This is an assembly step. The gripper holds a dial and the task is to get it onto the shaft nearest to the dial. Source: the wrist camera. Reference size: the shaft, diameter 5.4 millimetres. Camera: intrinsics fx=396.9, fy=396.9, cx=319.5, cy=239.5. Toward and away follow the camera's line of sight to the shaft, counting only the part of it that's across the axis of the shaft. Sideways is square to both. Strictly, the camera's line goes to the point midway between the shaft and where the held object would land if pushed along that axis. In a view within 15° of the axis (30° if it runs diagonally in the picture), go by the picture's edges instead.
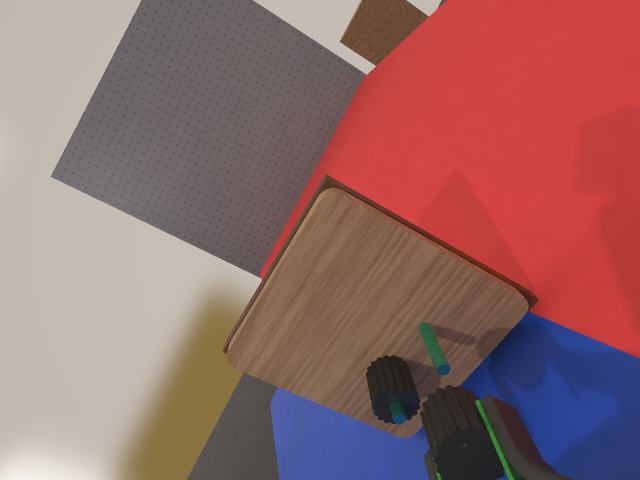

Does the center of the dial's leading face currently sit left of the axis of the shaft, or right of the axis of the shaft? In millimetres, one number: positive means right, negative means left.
-3.2

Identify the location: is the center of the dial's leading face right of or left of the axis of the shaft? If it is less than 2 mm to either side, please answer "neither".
Left

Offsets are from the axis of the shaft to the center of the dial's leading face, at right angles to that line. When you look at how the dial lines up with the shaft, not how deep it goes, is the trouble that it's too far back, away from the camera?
No

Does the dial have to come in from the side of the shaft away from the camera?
No

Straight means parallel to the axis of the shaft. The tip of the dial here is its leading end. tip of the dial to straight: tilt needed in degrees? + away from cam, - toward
-13°

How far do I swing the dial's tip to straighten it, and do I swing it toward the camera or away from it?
13°, toward the camera

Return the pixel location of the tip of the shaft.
(443, 370)

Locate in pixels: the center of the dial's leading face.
(451, 413)

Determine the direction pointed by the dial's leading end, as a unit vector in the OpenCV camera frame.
[0.06, -0.19, 0.98]

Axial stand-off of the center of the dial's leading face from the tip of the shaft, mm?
22.9 mm

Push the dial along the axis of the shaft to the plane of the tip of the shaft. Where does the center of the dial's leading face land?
(431, 364)
